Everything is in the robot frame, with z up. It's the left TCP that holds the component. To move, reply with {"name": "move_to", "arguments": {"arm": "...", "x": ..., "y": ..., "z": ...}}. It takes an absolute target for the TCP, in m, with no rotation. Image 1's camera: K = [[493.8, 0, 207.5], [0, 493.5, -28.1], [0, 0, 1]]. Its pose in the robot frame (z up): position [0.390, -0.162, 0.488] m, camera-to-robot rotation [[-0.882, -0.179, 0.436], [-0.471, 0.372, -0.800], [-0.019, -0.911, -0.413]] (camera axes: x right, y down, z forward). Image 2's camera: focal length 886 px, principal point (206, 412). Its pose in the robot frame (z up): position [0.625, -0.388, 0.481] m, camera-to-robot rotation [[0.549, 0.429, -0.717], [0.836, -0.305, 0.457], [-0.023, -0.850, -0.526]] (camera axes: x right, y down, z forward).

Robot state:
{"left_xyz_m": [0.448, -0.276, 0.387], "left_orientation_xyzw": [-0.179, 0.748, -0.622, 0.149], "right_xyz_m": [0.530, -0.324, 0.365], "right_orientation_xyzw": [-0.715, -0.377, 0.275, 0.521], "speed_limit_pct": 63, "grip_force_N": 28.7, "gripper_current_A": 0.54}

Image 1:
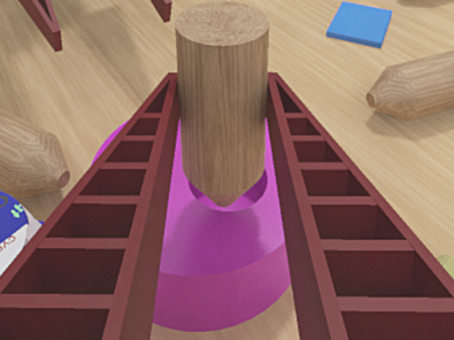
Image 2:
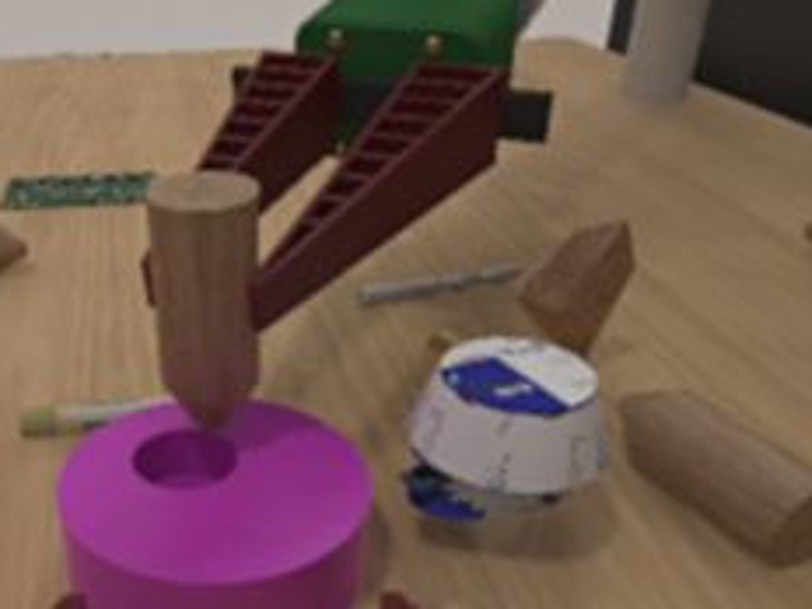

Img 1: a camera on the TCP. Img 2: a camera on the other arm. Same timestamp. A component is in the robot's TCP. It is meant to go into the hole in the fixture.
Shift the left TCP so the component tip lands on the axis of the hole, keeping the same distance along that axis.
{"name": "move_to", "arguments": {"arm": "left", "x": 0.452, "y": -0.288, "z": 0.387}}
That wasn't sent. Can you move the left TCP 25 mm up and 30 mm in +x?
{"name": "move_to", "arguments": {"arm": "left", "x": 0.478, "y": -0.276, "z": 0.412}}
